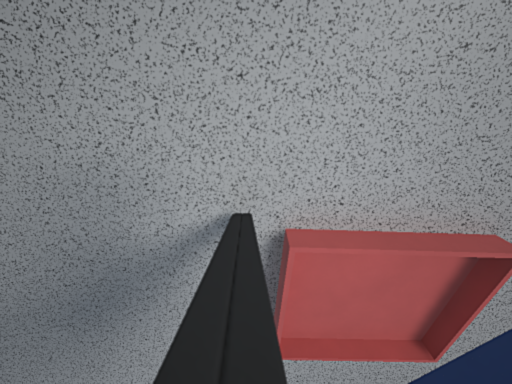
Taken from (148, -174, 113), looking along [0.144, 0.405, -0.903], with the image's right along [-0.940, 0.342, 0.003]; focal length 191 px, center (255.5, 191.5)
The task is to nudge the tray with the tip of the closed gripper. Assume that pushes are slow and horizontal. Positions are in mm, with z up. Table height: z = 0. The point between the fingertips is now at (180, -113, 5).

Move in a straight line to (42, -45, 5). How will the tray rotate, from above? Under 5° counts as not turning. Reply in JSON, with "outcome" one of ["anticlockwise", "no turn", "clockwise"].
{"outcome": "no turn"}
